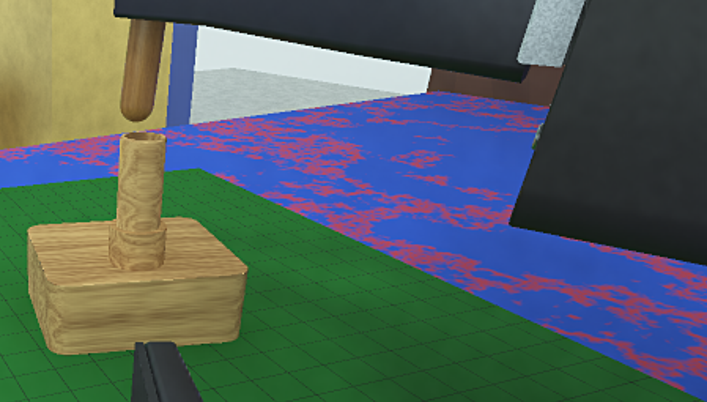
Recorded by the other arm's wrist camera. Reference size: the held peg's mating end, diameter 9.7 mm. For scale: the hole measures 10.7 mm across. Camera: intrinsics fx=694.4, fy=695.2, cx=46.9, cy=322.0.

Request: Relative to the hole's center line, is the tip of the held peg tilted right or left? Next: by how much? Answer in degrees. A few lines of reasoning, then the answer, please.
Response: Tip at (134, 121)
20 mm back along its center line: (144, 46)
If it were straight, that would be at (138, 46)
The difference has a component of 6.2 px right
At about 3.68 px/mm, that's 6.2 / 3.68 = 1.7 mm
Its top leans asin(1.7 / 20) = 5° that way, so its tip points left
Answer: Left, 5°
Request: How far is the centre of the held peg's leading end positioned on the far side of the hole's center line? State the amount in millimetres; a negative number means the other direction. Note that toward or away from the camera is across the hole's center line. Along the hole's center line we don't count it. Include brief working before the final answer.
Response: Tip at (134, 121), hole at (143, 136)
Gap along the axis ≈ 3.7 mm
Pushed straight in, it lands at (133, 134)
Its miss has a component of 1.4 px farther from the camera
Scale that way ≈ 0.75 px/mm
Offset = 1.4 / 0.75 = 1.9 mm
Answer: 1.9
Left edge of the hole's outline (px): (124, 135)
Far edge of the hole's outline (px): (143, 132)
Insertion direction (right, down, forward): [0.00, 0.89, 0.45]
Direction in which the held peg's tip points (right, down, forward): [-0.09, 0.91, 0.41]
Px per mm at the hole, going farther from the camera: 0.8
